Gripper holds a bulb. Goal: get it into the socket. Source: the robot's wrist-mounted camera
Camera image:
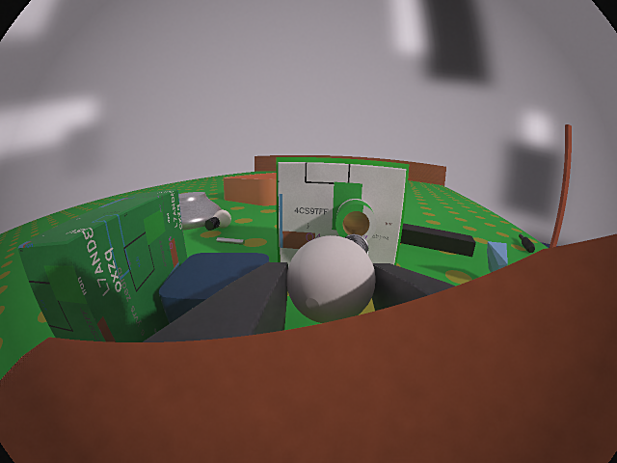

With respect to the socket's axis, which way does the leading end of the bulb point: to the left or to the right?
right

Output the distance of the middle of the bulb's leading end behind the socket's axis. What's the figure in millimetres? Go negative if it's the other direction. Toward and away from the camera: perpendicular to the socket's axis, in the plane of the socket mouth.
4.5

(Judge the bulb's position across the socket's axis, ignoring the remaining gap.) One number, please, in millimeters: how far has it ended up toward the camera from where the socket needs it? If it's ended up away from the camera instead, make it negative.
-4.5 mm

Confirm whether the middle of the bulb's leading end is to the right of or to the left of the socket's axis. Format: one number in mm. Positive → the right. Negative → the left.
-1.6

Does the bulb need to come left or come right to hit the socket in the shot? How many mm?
Right, 1.6 mm

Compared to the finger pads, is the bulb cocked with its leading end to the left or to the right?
right

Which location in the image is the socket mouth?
(356, 224)

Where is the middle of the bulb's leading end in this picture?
(355, 247)

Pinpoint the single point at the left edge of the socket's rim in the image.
(342, 226)

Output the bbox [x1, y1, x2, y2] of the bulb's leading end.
[342, 233, 369, 260]

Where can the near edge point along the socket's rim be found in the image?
(354, 211)

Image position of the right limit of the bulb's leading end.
(369, 247)

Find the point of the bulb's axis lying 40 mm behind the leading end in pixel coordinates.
(313, 302)

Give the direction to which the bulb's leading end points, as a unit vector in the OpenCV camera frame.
[0.43, -0.34, 0.84]

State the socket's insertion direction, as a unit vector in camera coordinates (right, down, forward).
[0.15, -0.34, 0.93]

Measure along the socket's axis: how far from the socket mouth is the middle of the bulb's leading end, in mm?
18.4 mm

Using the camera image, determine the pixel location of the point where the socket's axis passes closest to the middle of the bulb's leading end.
(358, 236)

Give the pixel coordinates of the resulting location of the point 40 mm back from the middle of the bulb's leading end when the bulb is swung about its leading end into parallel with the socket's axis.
(359, 305)

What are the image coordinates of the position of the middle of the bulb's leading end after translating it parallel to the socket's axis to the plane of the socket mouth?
(354, 233)

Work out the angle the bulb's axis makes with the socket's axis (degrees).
17.2°
